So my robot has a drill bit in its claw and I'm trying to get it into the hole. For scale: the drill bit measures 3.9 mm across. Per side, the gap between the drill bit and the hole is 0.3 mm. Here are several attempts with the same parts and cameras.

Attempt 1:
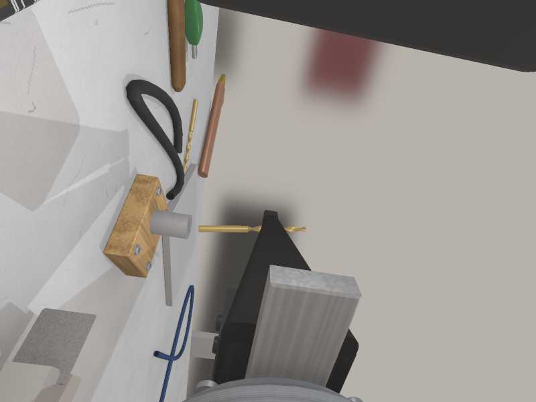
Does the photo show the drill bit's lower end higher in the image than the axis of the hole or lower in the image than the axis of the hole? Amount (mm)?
Lower, 0.1 mm
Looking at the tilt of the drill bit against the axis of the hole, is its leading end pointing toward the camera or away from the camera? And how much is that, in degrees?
Toward, 6.1°
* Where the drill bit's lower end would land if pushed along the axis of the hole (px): (188, 227)

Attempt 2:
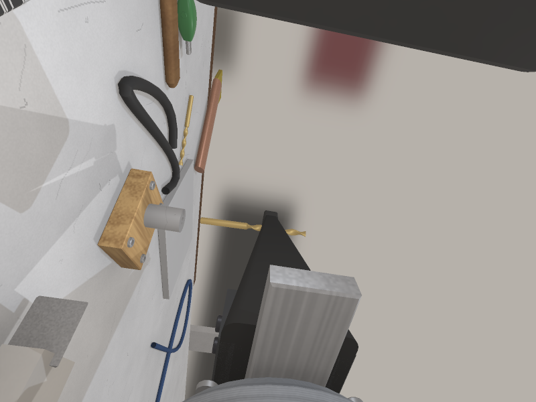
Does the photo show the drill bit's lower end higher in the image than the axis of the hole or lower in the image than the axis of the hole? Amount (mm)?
Higher, 1.9 mm
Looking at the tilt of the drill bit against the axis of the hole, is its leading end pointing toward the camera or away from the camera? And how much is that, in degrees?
Away, 6.7°
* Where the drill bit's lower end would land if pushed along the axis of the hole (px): (184, 217)

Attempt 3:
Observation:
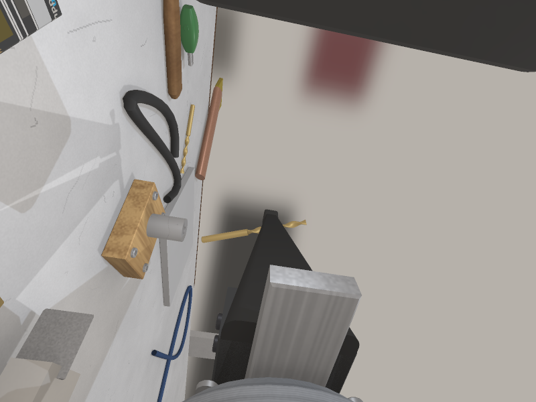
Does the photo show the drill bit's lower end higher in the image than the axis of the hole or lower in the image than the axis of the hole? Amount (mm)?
Lower, 4.0 mm
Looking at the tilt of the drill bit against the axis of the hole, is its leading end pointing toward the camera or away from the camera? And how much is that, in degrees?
Away, 10.7°
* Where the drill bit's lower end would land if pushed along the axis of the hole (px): (184, 237)

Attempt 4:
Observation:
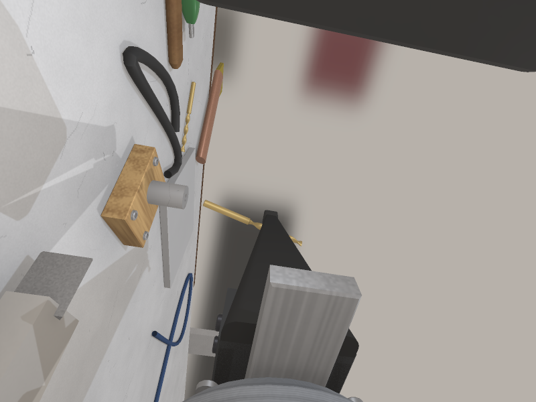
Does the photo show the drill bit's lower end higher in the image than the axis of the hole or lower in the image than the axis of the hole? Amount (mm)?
Lower, 1.2 mm
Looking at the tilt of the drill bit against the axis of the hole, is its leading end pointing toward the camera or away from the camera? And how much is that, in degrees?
Toward, 6.9°
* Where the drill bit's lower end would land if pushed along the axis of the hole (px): (183, 199)

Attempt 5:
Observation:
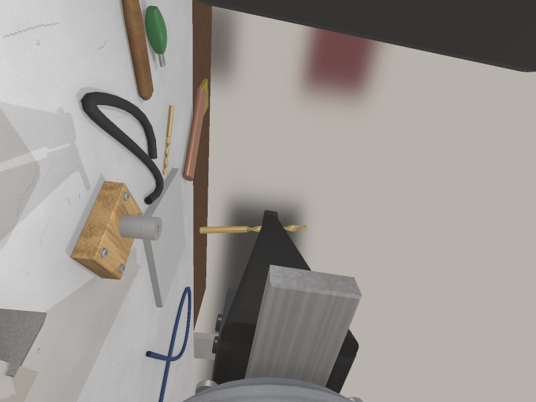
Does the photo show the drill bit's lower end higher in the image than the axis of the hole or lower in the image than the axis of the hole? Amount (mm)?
Higher, 1.7 mm
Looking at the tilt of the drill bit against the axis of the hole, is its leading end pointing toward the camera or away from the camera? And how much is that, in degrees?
Away, 4.1°
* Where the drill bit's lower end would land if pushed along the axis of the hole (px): (157, 226)

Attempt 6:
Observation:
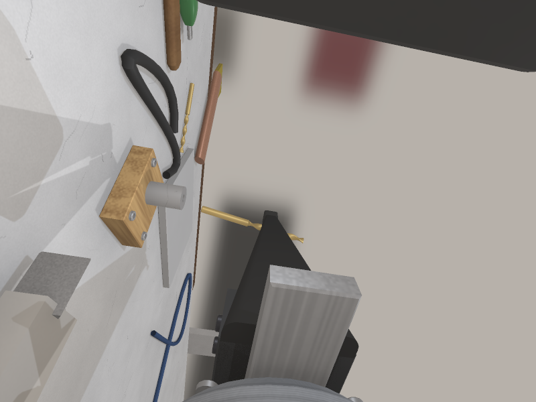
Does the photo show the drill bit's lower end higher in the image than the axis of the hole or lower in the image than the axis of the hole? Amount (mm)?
Lower, 4.3 mm
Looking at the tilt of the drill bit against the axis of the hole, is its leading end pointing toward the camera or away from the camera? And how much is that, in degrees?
Toward, 4.6°
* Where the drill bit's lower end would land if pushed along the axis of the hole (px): (180, 205)

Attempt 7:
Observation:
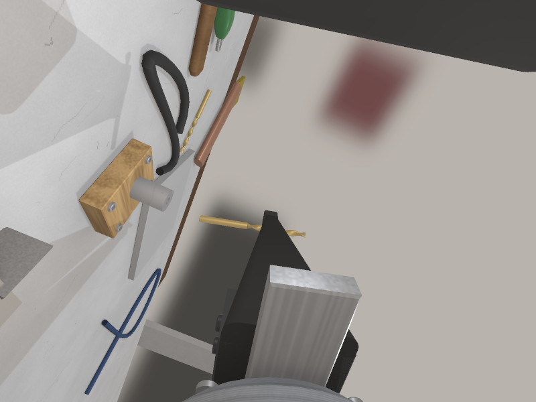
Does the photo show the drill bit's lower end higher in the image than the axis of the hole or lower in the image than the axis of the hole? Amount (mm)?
Lower, 1.9 mm
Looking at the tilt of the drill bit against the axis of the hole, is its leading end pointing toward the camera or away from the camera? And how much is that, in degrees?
Away, 2.7°
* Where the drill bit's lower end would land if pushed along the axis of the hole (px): (165, 203)

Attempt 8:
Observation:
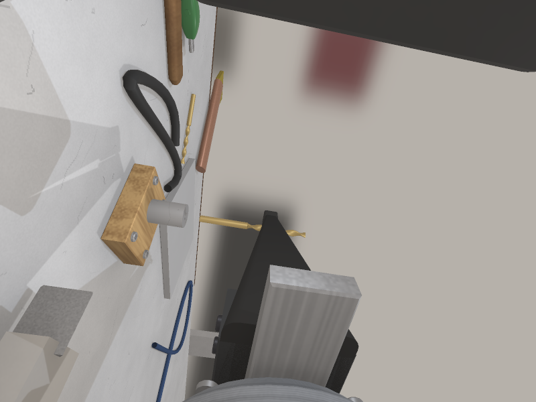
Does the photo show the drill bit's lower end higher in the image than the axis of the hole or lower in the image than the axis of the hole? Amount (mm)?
0.0 mm
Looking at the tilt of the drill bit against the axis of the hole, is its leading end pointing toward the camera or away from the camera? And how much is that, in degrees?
0.0°
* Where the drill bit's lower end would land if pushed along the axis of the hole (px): (185, 216)
